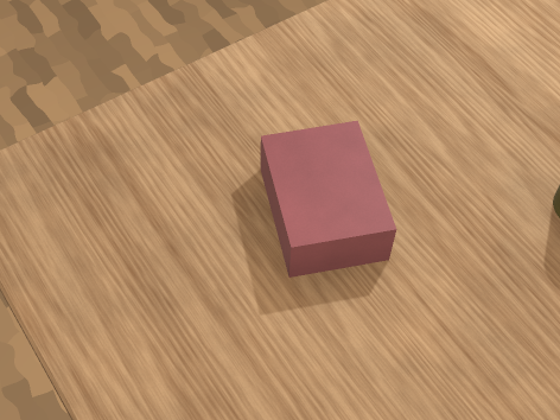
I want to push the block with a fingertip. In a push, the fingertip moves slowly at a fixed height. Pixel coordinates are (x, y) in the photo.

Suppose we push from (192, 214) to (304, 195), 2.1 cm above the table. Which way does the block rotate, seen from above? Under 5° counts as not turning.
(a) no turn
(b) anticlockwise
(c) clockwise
a
